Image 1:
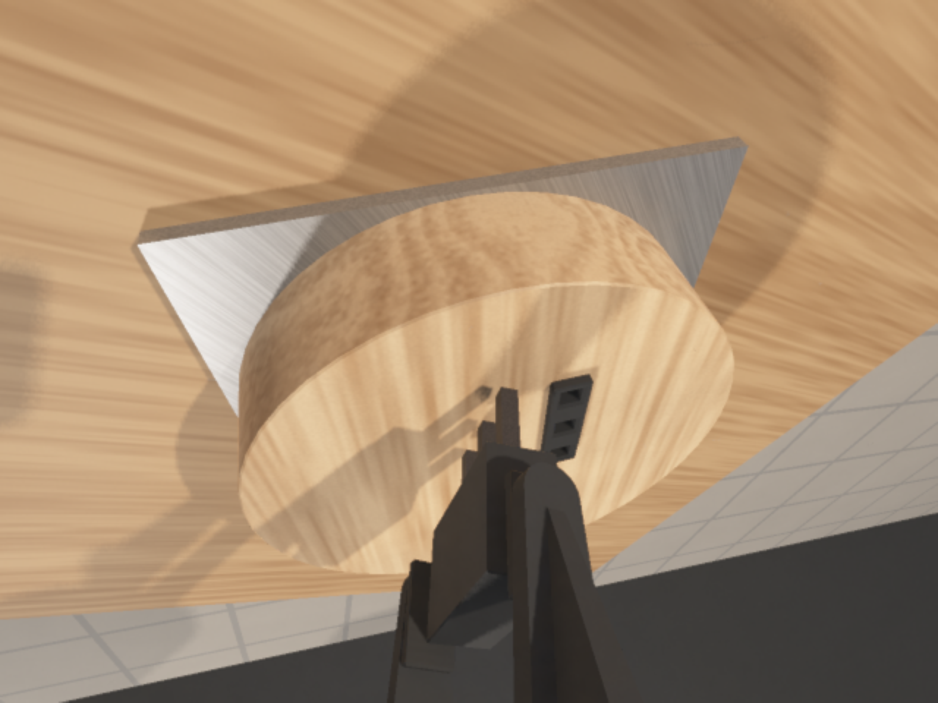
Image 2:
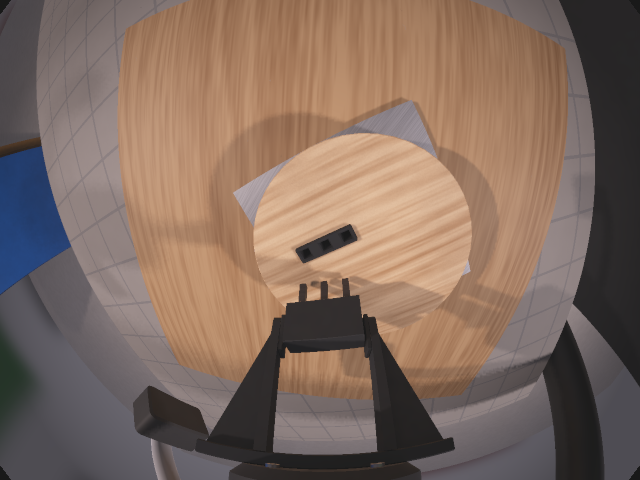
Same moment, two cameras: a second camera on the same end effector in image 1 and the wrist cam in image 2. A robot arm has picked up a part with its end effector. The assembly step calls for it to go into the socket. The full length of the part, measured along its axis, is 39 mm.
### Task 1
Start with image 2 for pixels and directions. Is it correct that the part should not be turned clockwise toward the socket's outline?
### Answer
Yes
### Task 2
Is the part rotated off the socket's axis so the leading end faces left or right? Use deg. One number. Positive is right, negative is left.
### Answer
-7
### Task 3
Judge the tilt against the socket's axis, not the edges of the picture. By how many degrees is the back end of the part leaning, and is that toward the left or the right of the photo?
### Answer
7°, toward the right.
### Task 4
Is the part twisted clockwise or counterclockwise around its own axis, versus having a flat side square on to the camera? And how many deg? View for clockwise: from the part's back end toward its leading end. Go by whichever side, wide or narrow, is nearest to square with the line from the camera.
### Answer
10 deg counterclockwise
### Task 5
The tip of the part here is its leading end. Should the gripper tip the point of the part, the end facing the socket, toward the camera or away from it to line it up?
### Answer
Away from it
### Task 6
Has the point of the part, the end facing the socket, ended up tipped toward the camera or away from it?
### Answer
Toward the camera
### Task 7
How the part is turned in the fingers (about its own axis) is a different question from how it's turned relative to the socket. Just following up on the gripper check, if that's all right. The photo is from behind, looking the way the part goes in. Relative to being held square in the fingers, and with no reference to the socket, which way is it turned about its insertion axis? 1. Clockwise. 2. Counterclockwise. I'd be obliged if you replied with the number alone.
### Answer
2
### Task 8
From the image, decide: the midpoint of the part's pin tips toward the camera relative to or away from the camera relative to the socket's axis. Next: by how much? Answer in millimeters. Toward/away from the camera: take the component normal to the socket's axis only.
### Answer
22.5 mm away
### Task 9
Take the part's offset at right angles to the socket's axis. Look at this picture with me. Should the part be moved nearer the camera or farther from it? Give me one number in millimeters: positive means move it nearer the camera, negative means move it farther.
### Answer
+22.5 mm
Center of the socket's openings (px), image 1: [566, 428]
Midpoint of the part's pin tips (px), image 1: [487, 426]
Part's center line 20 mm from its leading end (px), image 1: [488, 511]
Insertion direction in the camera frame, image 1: [-0.26, -0.74, 0.62]
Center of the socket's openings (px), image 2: [325, 245]
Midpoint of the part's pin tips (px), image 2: [324, 283]
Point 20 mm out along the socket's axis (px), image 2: [322, 263]
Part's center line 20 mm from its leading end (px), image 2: [324, 312]
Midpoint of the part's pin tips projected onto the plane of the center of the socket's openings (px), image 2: [324, 281]
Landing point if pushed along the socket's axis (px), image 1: [486, 420]
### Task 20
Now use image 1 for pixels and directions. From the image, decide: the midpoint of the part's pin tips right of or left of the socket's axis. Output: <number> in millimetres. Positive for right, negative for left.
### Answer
-16.4
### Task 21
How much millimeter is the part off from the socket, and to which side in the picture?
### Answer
16.4 mm to the left
